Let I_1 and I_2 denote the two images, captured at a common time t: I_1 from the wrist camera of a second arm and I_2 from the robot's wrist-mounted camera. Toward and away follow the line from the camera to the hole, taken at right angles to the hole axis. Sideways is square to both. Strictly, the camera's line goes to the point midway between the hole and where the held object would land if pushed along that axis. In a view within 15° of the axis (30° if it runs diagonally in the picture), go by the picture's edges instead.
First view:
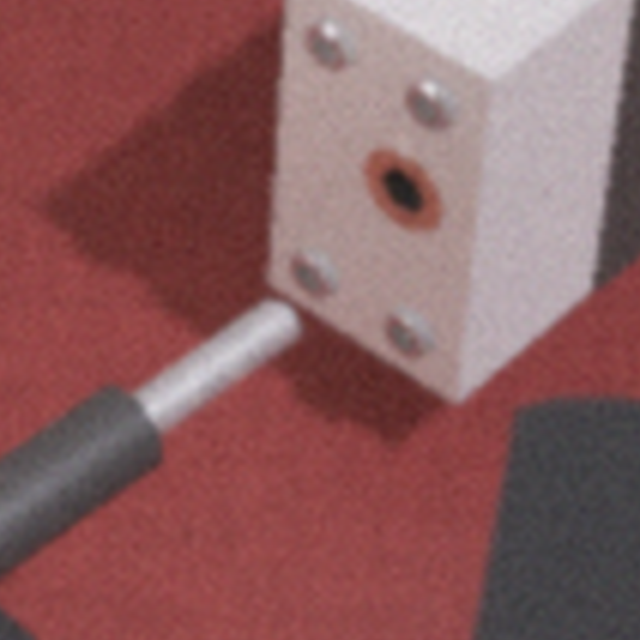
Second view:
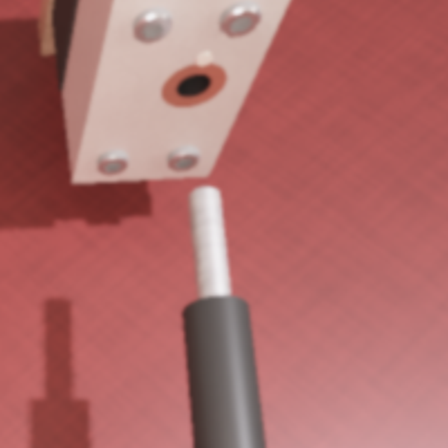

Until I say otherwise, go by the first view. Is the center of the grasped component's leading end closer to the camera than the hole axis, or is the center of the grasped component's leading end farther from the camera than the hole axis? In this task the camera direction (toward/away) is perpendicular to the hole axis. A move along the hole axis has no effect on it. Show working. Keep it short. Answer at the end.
The first view: leading end at (285, 317), hole at (403, 190)
The second view: leading end at (203, 193), hole at (193, 85)
Let g be the gap along the axis, d the offset away from the first view's camera, and s the offset downward in the first view
s ≈ 2.2 mm
In the first view it looks 14.2 mm out along the axis: 0.81 g + 0.59 d = 14.2
In the second view it looks -1.4 mm across the axis (right is positive): -0.79 d + 0.61 s = -1.4
Solving: g = 15.0 mm, d = 3.5 mm
Final answer: Farther
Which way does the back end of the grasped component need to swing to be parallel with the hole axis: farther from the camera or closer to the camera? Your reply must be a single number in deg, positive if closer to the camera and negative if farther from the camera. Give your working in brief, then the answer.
If it were straight, the grasped component would be seen about 56° from end-on
It's seen about 59° from end-on
Its back end leans 59 - 56 = 3° farther from the camera, so its leading end points closer to the camera
Final answer: 3
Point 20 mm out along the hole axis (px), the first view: (247, 313)
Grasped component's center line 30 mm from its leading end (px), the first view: (21, 503)
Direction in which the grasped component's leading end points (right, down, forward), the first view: [0.75, -0.46, 0.47]
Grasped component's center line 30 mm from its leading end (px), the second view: (224, 397)
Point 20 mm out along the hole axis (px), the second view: (216, 205)
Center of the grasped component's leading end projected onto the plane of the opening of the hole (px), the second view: (186, 106)
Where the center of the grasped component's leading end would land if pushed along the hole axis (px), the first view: (401, 225)
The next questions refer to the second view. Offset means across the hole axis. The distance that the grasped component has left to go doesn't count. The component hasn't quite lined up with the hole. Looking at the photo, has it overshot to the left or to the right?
It has overshot to the left.
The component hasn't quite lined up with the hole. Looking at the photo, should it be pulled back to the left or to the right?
It should be pulled back to the right.
